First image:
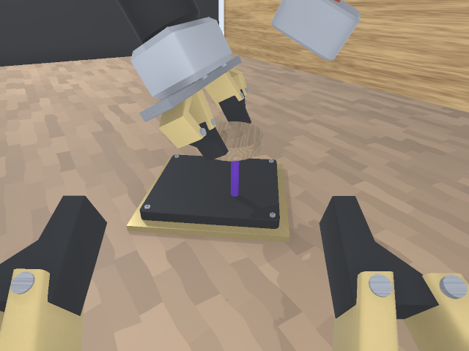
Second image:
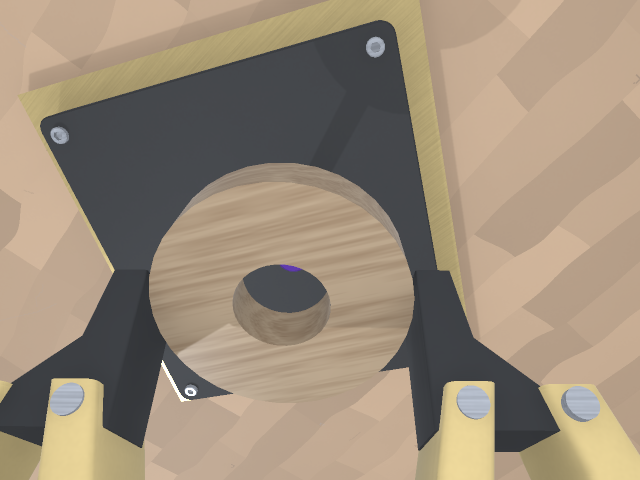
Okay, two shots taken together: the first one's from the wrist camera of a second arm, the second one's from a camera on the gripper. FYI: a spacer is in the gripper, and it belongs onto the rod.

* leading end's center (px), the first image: (231,145)
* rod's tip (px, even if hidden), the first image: (235,148)
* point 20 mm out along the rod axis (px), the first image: (235,124)
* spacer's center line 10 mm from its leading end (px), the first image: (231,134)
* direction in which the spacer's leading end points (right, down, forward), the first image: [0.01, 0.84, 0.54]
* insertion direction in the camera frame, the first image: [-0.01, 0.87, 0.50]
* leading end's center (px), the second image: (286,276)
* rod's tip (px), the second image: (292,259)
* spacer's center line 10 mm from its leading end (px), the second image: (281,305)
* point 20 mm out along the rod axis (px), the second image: (276,319)
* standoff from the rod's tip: 1 mm
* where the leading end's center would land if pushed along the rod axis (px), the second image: (287,273)
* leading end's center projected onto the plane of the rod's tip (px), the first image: (231,147)
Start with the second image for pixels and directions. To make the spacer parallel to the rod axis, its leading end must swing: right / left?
right
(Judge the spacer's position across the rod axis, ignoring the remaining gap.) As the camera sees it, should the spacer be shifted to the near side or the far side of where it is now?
the near side
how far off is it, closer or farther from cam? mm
farther, 3 mm
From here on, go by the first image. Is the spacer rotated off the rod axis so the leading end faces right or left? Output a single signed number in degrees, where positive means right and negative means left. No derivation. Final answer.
+1.1
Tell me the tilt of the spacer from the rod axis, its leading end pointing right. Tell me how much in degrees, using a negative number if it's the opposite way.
+1.1
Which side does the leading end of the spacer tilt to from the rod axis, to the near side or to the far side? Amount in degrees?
2.8° to the far side
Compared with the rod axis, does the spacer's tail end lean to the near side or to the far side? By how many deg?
2.8° to the near side
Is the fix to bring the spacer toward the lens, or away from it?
Toward the lens, 2 mm.
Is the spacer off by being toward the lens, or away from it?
Away from the lens, 2 mm.
